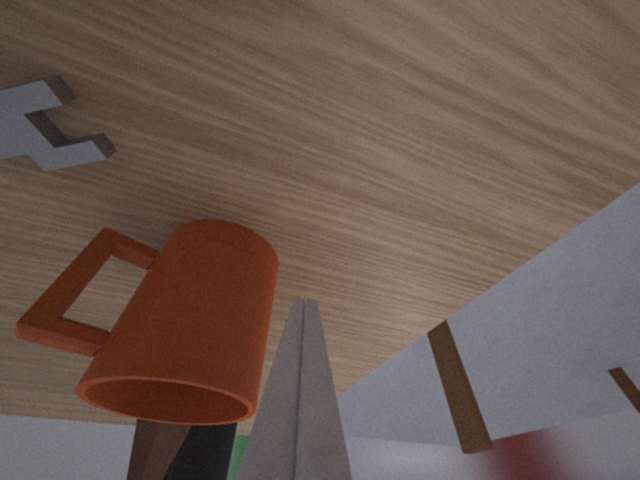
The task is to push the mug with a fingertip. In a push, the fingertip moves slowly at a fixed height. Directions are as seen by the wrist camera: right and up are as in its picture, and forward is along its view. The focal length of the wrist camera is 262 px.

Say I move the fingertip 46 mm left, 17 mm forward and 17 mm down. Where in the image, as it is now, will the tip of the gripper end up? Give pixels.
[213, 329]

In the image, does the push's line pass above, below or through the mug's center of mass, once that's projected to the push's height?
Through it

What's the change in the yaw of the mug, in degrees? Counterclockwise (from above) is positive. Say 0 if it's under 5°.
0
